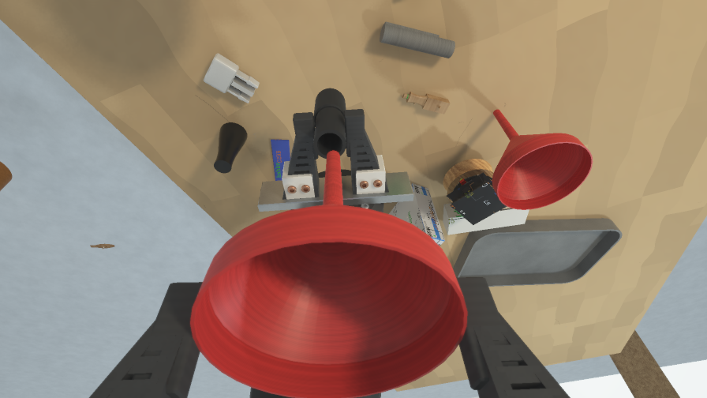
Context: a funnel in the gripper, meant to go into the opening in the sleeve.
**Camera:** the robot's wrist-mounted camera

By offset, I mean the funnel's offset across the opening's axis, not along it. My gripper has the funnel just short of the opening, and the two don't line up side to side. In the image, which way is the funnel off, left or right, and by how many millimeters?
Right, 1.7 mm

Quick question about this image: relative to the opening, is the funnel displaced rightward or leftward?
It's displaced rightward.
